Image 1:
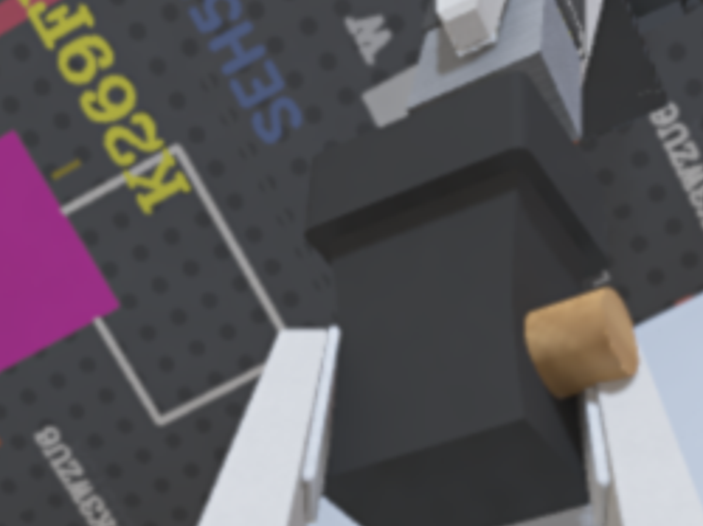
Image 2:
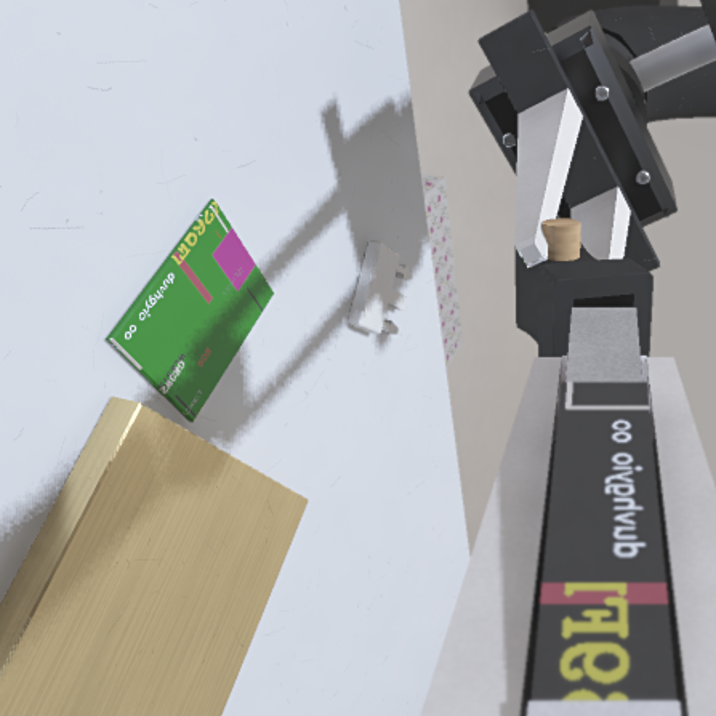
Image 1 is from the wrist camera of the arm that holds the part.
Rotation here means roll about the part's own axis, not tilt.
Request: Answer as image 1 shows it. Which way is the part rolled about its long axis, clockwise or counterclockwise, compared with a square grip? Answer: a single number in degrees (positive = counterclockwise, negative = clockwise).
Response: 30
